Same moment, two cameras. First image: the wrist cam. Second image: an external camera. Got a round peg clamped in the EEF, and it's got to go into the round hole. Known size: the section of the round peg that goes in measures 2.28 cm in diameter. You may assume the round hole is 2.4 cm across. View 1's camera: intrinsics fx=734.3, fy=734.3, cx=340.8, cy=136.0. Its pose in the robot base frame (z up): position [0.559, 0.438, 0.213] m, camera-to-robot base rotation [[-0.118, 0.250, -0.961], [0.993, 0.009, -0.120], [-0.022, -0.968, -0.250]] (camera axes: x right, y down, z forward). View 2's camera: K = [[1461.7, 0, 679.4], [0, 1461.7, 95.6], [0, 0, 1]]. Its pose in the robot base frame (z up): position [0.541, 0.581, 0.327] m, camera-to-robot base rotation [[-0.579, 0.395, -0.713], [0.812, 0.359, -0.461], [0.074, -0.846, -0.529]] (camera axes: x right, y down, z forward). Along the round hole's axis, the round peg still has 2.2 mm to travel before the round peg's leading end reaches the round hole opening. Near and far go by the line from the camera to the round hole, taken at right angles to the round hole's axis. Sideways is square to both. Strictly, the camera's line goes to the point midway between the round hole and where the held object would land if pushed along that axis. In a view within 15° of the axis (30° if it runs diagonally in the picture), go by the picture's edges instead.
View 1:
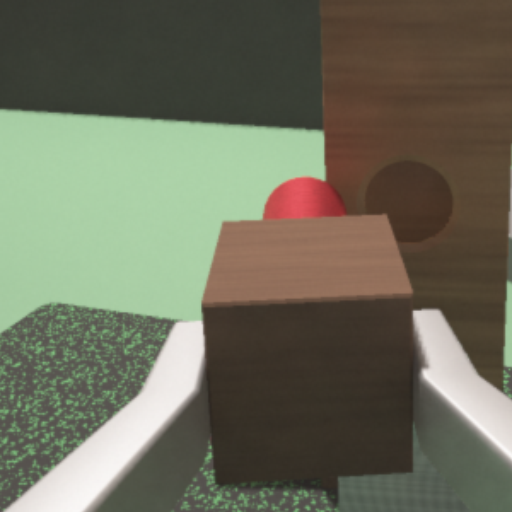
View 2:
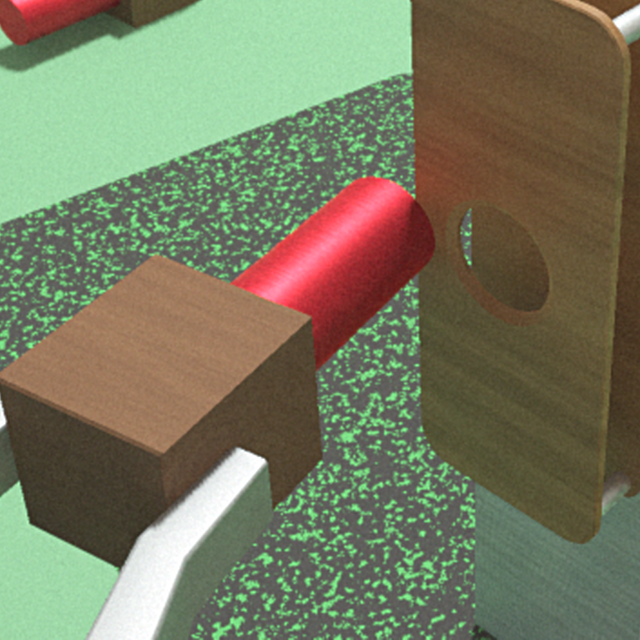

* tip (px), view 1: [305, 216]
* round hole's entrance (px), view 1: [408, 204]
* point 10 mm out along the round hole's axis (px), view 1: [407, 217]
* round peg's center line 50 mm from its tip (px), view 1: [308, 301]
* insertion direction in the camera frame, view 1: [0.12, -0.25, 0.96]
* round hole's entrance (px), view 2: [498, 263]
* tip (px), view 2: [388, 225]
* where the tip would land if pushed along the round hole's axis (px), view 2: [395, 220]
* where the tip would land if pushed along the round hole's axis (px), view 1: [306, 213]

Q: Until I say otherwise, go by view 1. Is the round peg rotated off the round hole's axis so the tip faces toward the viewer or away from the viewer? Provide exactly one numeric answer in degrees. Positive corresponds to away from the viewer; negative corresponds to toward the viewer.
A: 3

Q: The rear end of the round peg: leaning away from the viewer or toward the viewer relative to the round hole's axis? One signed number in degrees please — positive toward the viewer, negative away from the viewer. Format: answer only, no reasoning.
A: 3

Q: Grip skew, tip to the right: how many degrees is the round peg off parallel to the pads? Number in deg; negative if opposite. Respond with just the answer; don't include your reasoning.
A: 0

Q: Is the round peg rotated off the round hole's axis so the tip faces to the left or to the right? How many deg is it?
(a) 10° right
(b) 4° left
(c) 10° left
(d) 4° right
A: c

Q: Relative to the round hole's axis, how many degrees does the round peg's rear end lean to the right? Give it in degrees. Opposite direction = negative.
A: 10

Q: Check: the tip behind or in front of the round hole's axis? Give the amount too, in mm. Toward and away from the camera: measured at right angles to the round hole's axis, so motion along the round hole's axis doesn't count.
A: behind, 11 mm

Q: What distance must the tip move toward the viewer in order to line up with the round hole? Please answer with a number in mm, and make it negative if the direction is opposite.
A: 11

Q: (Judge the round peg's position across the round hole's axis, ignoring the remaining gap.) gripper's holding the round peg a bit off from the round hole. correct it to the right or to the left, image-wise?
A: to the right
